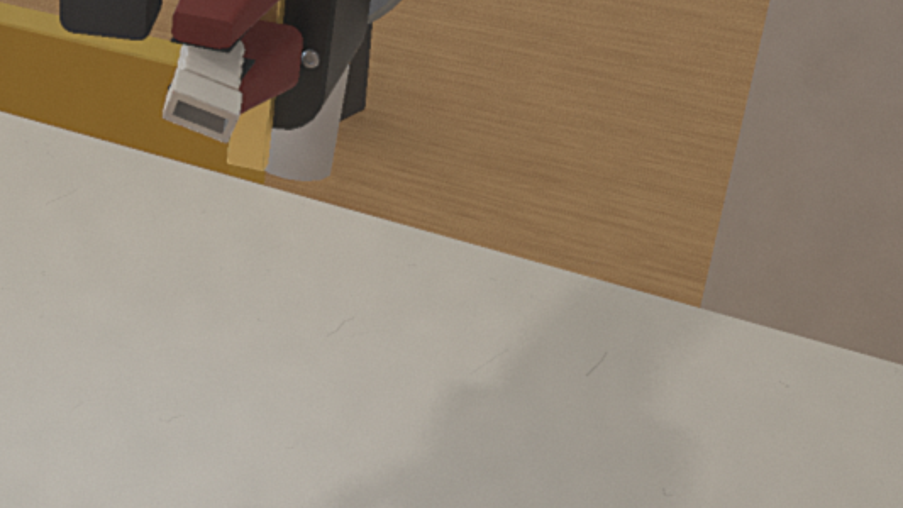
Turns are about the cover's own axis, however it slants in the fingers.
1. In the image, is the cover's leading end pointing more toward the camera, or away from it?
toward
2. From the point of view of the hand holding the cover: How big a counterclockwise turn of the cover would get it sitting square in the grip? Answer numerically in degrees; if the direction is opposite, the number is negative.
-18
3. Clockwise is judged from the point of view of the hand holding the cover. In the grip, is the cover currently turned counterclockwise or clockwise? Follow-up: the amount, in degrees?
counterclockwise, 18°
